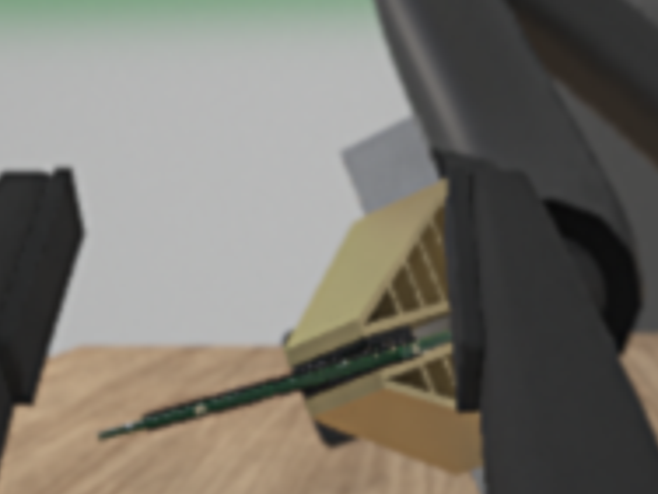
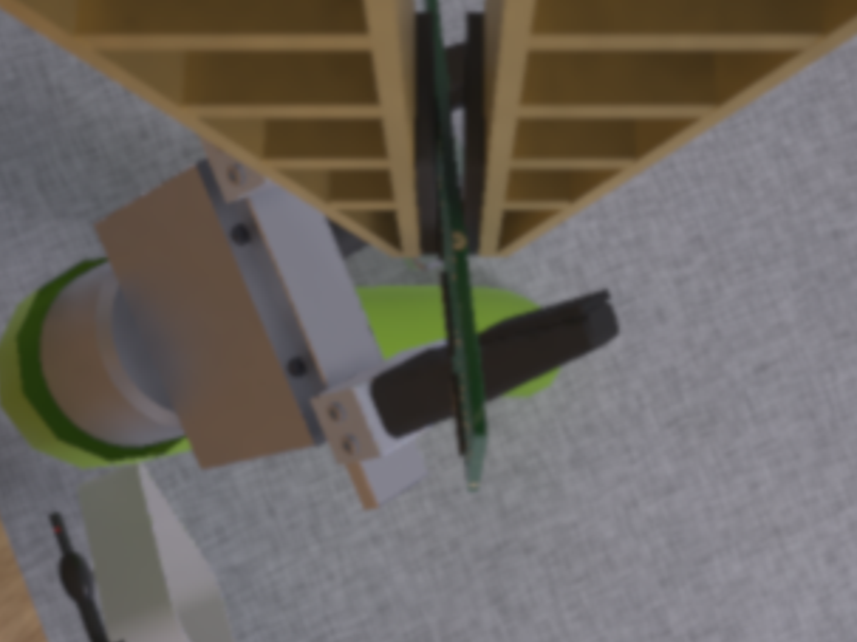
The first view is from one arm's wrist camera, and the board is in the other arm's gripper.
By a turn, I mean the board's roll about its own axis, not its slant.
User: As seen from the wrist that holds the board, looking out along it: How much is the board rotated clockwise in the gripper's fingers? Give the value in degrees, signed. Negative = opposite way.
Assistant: -6
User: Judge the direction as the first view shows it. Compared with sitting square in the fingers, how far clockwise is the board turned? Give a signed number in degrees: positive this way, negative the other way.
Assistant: +6
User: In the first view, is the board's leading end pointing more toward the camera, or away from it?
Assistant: toward
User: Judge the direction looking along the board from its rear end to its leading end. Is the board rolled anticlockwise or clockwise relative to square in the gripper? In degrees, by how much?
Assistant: 6° anticlockwise
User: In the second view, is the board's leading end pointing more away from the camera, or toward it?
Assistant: away
